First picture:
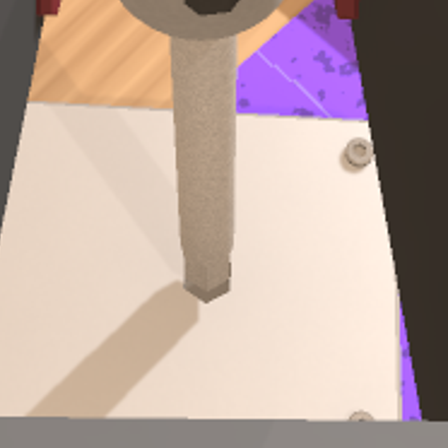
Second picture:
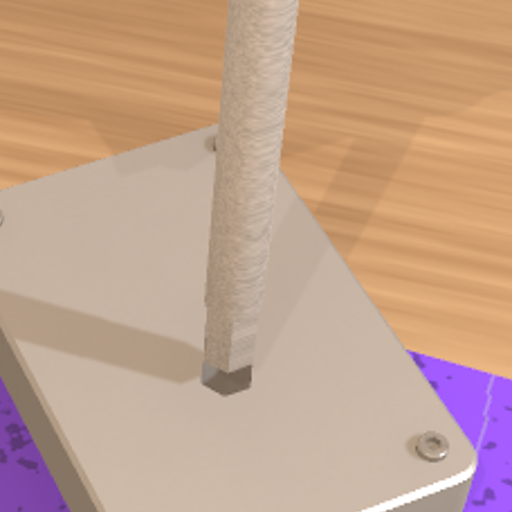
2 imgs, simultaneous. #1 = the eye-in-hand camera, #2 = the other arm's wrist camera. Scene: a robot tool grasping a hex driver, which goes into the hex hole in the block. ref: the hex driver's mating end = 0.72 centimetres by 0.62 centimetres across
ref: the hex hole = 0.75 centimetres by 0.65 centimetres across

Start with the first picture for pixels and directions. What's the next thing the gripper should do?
Twist the hex driver 3° clockwise, as seen from its top. Then slide it straight in.
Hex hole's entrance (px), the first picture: (207, 275)
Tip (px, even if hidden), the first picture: (207, 265)
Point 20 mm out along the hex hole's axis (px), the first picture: (208, 224)
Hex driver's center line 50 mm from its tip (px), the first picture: (204, 111)
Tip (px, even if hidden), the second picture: (228, 353)
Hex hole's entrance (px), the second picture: (226, 374)
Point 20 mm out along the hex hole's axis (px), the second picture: (236, 269)
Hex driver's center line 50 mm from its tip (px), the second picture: (259, 39)
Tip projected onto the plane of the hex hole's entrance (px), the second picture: (226, 374)
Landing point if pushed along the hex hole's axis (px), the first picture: (207, 275)
